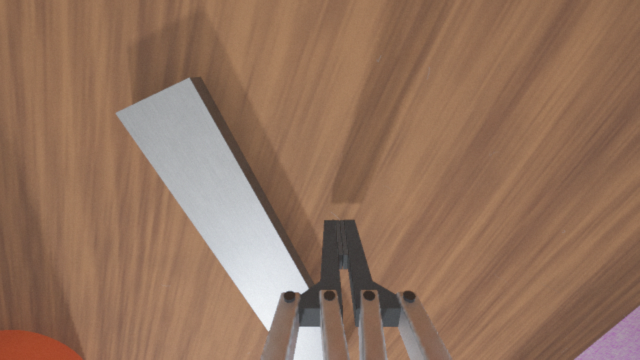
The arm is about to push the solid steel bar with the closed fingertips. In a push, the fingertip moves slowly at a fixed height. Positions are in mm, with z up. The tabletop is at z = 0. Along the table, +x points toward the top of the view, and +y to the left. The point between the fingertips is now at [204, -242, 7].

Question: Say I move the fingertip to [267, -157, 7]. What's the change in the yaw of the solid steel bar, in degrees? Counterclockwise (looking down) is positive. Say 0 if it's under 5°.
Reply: 12
